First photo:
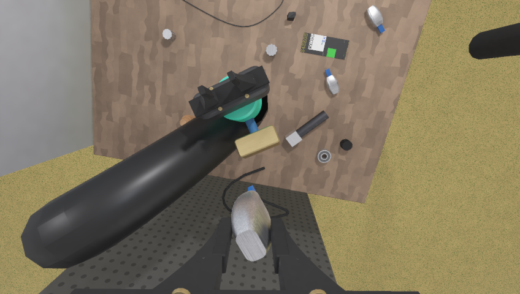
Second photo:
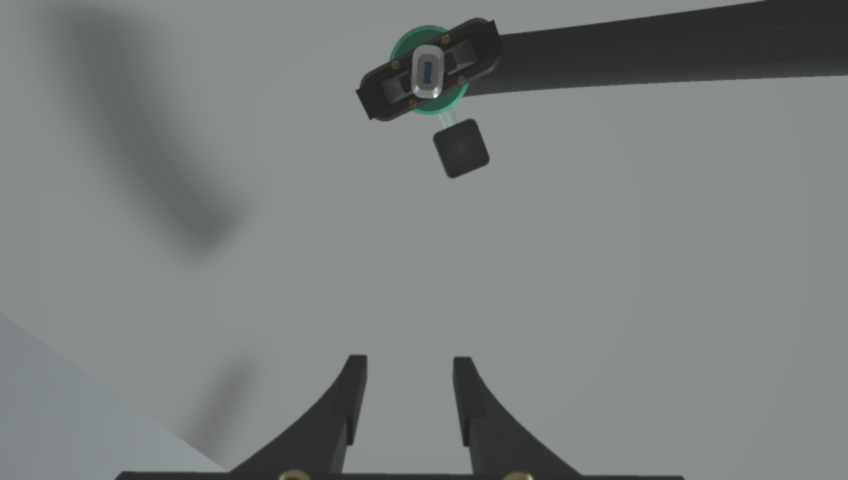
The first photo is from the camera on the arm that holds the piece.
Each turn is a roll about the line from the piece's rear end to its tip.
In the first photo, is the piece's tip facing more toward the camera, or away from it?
away

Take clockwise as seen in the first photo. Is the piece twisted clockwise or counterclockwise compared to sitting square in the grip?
counterclockwise

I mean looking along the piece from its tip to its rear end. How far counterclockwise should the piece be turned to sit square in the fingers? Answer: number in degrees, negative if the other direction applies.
28.5

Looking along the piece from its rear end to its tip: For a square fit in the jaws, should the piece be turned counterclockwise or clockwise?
clockwise
